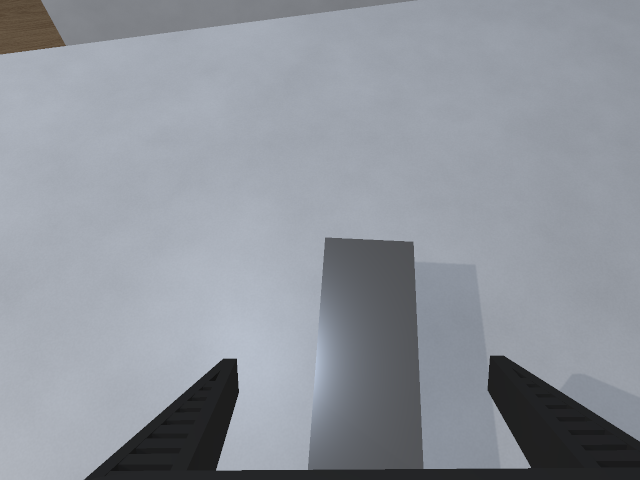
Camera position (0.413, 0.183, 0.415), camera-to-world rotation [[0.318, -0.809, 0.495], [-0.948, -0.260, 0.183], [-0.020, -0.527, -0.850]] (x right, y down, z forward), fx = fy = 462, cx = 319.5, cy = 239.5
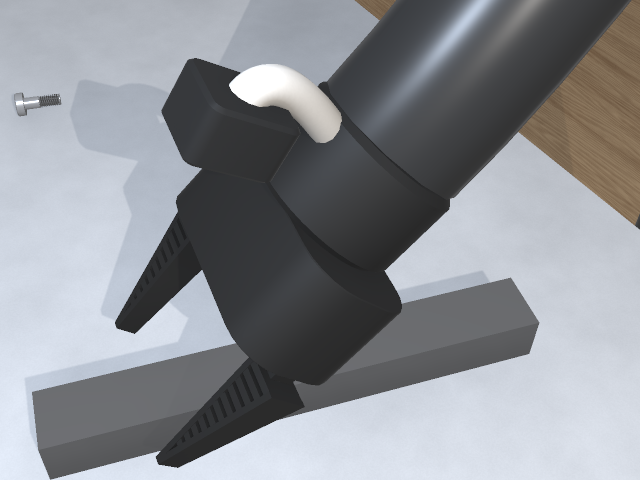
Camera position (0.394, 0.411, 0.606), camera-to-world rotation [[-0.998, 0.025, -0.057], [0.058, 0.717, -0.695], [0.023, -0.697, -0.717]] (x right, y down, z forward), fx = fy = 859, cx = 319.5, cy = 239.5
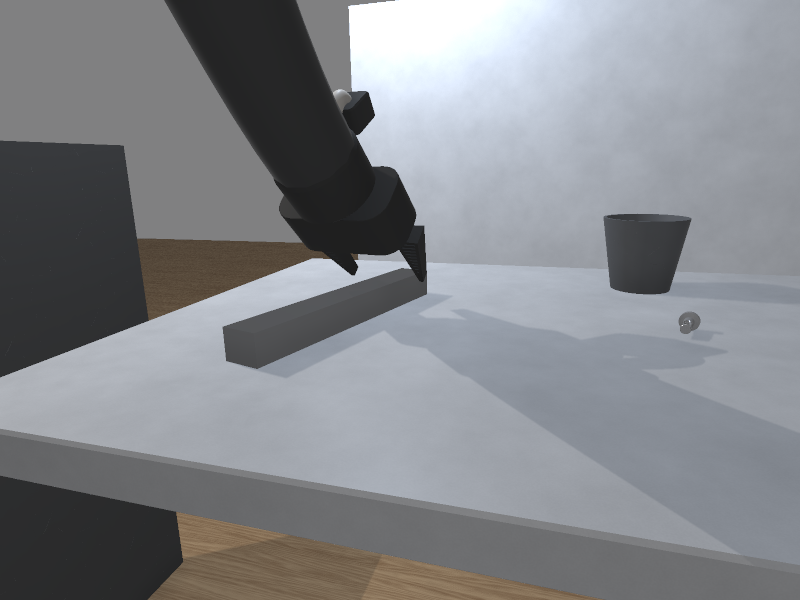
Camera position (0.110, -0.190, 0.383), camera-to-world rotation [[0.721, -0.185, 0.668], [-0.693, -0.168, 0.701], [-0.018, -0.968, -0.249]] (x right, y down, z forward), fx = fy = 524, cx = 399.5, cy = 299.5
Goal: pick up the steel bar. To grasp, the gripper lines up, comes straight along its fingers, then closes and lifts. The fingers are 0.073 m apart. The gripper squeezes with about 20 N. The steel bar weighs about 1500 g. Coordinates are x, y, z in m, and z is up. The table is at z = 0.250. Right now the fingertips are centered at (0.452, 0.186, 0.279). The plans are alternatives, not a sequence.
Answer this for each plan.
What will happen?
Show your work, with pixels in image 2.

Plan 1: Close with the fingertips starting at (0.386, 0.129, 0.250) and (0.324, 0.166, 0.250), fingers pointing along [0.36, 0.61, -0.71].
Open fingertips: (287, 326) and (414, 381)
Their height above the table: 0.000 m
Way in: a finger hits the steel bar at (445, 305).
Answer: A finger hits the steel bar on the way in.

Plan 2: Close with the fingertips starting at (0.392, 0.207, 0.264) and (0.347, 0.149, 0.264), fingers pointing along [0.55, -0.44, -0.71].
Open fingertips: (279, 444) and (367, 340)
Their height above the table: 0.014 m
Way in: a finger hits the steel bar at (402, 344).
Answer: A finger hits the steel bar on the way in.
